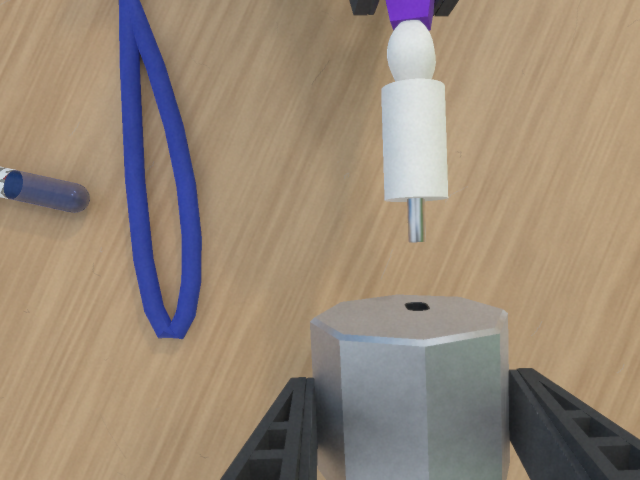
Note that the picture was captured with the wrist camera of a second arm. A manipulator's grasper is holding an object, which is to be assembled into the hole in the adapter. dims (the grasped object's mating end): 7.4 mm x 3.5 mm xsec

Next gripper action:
Tilt the object's tail end 6.4 degrees nearer to the camera, pivoting on its leading end. Twist it 13.5 degrees anticlockwise, as seen from its tail end. Shift the object 0.5 mm to the left and 1.4 mm nearer to the camera. Then guide it straight in.
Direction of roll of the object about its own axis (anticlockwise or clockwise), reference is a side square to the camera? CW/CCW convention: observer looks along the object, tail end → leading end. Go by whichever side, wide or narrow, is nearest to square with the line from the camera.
clockwise
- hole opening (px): x=417, y=306
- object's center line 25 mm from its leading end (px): x=413, y=128
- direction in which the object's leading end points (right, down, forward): [0.03, 1.00, -0.01]
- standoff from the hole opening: 13.9 mm
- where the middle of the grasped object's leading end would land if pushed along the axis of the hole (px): x=419, y=304
